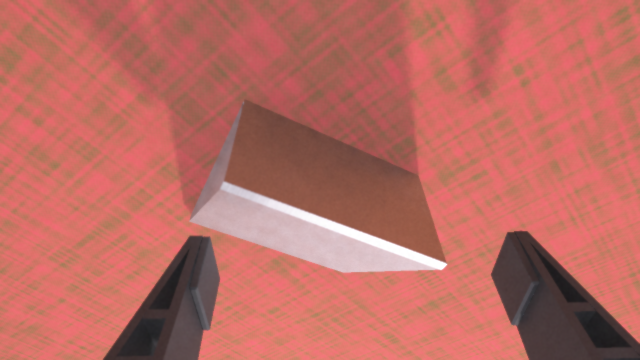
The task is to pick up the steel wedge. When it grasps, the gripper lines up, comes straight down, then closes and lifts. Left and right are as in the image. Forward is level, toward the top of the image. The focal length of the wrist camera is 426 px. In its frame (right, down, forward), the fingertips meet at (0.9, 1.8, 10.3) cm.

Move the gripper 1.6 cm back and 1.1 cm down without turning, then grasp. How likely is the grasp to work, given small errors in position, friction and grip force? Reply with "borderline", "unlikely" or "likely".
unlikely

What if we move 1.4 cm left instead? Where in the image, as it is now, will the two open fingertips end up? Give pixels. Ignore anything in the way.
(159, 258) and (441, 254)

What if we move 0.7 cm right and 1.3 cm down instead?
(249, 219) and (507, 215)

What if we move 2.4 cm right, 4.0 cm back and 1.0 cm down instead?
(317, 316) and (530, 312)
